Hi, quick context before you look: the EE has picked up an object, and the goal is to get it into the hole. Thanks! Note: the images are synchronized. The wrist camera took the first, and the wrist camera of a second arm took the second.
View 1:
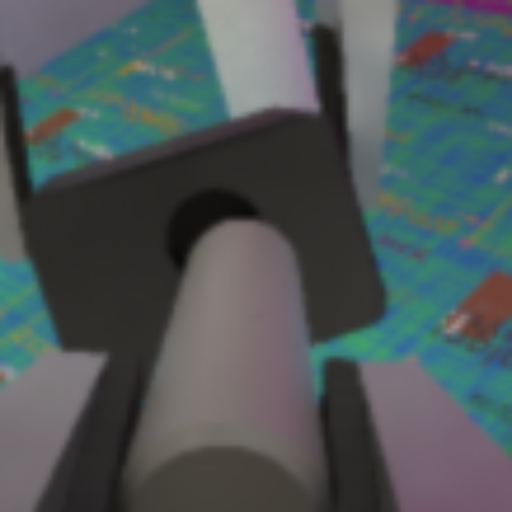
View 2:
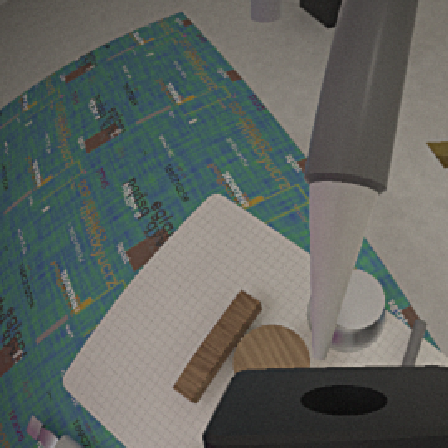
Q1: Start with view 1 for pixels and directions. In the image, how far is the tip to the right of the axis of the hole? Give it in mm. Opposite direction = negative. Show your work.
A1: Tip at (246, 229), hole at (216, 238)
Gap along the axis ≈ 7.2 mm
Pushed straight in, it lands at (241, 222)
Its miss has a component of 25.2 px right
Scale that way ≈ 7.03 px/mm
Offset = 25.2 / 7.03 = 3.6 mm
Final answer: +3.6
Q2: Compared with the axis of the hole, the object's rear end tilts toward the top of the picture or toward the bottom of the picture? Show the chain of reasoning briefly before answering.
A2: Tip at (246, 229)
50 mm back along its center line: (238, 330)
If it were straight, that would be at (304, 299)
The difference has a component of 30.6 px toward the bottom of the picture
At about 10.71 px/mm, that's 30.6 / 10.71 = 2.9 mm
Its rear end leans asin(2.9 / 50) = 3° that way, so its tip points toward the top of the picture
Final answer: Down
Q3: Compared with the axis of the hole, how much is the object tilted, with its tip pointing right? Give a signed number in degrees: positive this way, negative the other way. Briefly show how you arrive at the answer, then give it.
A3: Tip at (246, 229)
50 mm back along its center line: (238, 330)
If it were straight, that would be at (304, 299)
The difference has a component of 65.5 px left
At about 10.96 px/mm, that's 65.5 / 10.96 = 6.0 mm
Its rear end leans asin(6.0 / 50) = 7° that way, so its tip points right
Final answer: +7
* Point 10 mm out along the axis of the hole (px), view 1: (222, 248)
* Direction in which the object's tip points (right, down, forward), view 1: [0.00, -0.02, 1.00]
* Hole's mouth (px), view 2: (344, 398)
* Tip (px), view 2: (319, 358)
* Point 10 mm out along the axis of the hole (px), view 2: (344, 338)
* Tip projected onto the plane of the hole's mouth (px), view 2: (319, 401)
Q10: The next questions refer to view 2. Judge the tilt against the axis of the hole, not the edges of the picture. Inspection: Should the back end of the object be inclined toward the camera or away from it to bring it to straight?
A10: The back end should be inclined 2° toward the camera.
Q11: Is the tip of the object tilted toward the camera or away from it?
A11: toward
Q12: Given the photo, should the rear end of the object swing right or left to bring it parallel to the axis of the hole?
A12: Left
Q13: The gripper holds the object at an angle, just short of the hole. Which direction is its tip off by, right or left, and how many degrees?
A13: Left, 7 degrees
